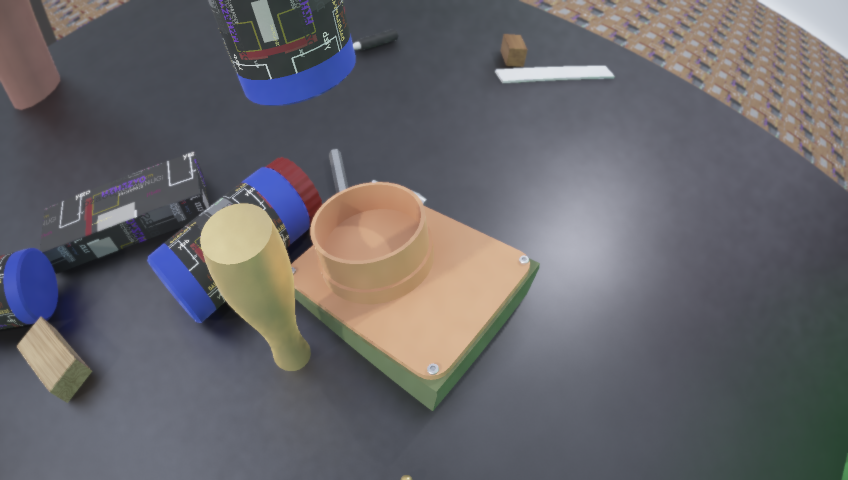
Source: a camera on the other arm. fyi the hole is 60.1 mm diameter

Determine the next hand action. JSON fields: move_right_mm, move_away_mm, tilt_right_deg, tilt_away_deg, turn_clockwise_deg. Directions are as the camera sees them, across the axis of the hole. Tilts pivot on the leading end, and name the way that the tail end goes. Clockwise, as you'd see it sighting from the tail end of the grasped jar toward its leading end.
{"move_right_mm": 12.8, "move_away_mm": -6.0, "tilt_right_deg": 2, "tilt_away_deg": 5, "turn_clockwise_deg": 0}
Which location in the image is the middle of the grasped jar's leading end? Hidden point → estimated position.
x=300, y=74
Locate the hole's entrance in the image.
x=366, y=219
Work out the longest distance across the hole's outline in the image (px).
108
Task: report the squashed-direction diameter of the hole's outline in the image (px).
73
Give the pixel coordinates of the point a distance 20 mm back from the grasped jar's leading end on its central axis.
x=287, y=36
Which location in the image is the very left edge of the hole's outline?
x=314, y=234
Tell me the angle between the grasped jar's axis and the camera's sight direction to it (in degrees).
63
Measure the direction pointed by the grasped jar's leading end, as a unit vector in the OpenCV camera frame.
[0.11, 0.62, 0.78]
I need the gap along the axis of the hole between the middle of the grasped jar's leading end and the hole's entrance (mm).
89.2
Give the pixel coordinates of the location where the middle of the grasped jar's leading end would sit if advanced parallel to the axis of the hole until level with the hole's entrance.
x=342, y=219
